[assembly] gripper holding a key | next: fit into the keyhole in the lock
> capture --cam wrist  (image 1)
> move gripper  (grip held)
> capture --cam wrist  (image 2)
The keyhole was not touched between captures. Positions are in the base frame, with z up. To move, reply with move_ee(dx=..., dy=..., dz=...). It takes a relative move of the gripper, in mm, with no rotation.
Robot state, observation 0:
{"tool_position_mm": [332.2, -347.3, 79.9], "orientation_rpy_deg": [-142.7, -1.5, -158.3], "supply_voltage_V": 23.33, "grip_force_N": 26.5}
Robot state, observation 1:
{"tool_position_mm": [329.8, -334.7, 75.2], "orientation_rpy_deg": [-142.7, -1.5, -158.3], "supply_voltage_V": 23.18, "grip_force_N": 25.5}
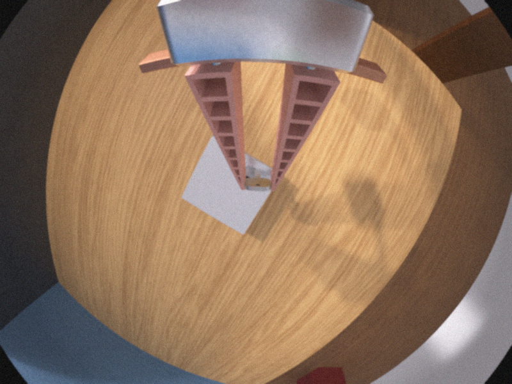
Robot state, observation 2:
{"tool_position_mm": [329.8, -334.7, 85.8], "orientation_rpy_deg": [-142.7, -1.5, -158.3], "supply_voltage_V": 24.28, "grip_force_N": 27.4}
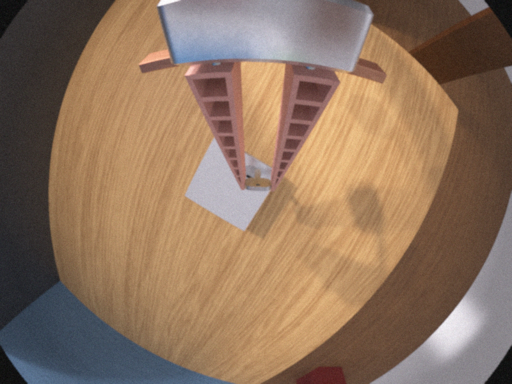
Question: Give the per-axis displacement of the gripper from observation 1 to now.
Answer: [0.0, 0.0, 10.6]
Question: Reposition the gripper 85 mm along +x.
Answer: move_ee(dx=85.0, dy=0.0, dz=0.0)
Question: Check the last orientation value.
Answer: [-142.7, -1.5, -158.3]
